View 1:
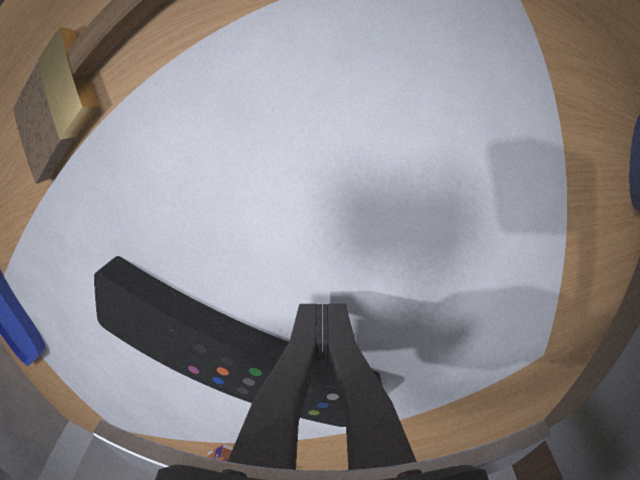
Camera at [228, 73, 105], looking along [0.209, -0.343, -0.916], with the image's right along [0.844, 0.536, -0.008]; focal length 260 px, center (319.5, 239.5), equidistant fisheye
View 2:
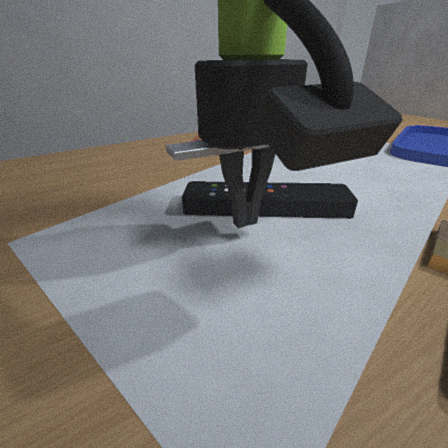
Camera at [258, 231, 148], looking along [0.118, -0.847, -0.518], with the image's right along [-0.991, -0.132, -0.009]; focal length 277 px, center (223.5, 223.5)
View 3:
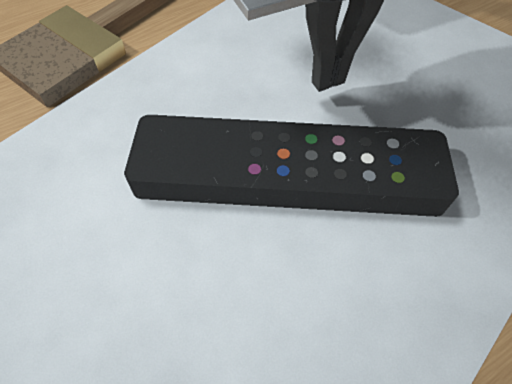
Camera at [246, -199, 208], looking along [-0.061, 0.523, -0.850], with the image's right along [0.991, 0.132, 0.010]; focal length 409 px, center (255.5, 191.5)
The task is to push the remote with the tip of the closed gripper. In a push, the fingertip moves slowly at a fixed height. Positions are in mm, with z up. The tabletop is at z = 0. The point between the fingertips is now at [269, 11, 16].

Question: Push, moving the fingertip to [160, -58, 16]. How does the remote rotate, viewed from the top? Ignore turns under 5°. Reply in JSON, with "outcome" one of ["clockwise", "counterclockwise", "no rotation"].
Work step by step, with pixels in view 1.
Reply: The push goes from [322, 312] to [103, 294].
In view 1, it goes mostly left.
The center of mass is at [233, 361]. Projected to the push's height, it's at [231, 368].
The push's line passes above the center of mass.
Pushing left, above the center of mass, turns it counterclockwise.
Answer: {"outcome": "counterclockwise"}

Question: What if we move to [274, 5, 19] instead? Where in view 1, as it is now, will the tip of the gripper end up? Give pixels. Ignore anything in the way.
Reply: [326, 329]

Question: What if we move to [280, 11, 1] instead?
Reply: [342, 304]

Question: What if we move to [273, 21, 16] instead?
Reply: [343, 301]

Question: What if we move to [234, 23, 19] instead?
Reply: [264, 258]
